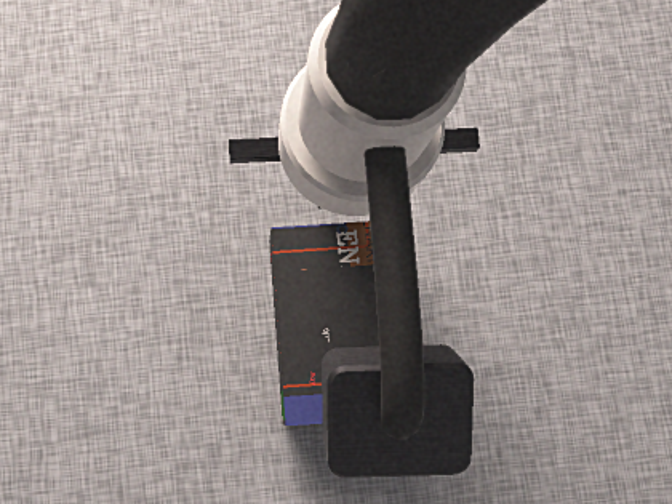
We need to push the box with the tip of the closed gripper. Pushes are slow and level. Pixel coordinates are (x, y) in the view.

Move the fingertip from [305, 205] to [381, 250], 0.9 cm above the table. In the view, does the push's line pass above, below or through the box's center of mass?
Above it

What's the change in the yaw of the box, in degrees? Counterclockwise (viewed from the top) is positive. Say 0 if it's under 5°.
-18
